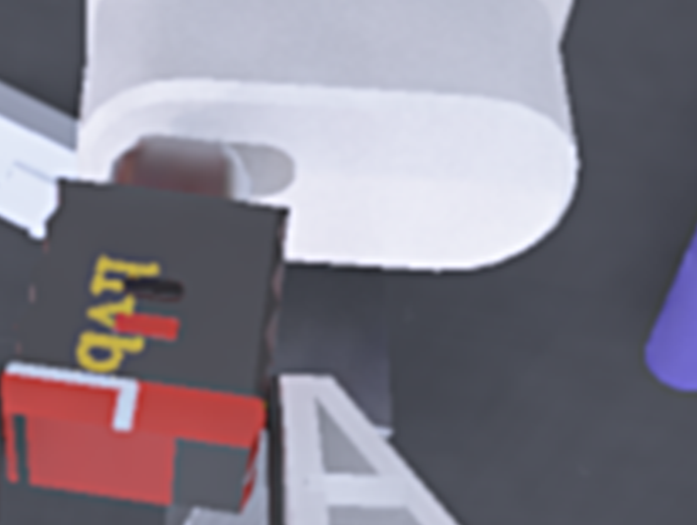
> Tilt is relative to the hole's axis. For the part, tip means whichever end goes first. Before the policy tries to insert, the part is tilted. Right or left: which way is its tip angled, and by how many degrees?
Right, 5 degrees
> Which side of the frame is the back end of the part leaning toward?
Left
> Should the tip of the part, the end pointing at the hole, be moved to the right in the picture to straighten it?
No
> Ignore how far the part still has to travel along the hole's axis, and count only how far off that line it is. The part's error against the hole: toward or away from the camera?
Toward
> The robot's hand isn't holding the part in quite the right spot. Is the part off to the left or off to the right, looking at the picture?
It's off to the left.
